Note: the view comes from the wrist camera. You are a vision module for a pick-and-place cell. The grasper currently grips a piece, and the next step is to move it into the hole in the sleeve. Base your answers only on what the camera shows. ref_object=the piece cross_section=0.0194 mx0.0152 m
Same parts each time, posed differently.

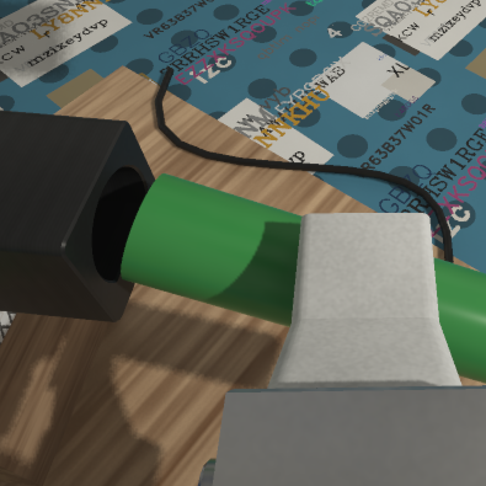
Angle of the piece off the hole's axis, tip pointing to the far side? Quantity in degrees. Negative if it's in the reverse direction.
-12
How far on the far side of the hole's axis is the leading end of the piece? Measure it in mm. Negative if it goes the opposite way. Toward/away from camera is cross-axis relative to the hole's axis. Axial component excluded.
-0.2
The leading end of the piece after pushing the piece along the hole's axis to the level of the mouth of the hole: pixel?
(122, 223)

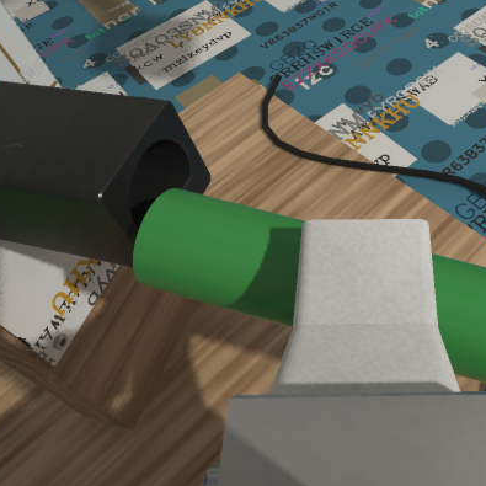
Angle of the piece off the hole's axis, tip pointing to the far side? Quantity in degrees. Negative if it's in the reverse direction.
-7
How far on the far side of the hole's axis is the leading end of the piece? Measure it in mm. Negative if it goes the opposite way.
-4.9
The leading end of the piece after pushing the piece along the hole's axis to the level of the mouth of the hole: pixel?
(137, 231)

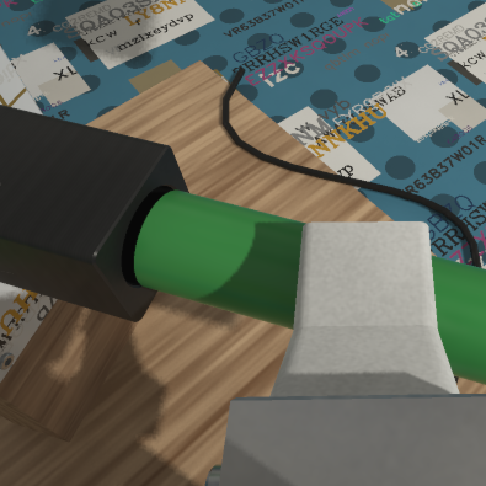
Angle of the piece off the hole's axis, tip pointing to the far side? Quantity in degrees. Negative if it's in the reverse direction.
0
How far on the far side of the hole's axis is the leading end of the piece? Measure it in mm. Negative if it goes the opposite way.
0.0
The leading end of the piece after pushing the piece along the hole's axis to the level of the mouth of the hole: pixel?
(154, 235)

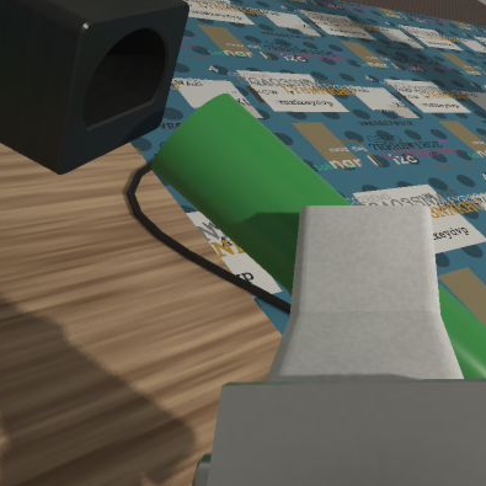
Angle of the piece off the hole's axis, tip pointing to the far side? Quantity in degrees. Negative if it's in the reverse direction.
-8
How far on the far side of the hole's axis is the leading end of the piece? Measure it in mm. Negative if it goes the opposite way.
+9.6
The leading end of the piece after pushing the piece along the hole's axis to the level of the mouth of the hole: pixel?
(147, 109)
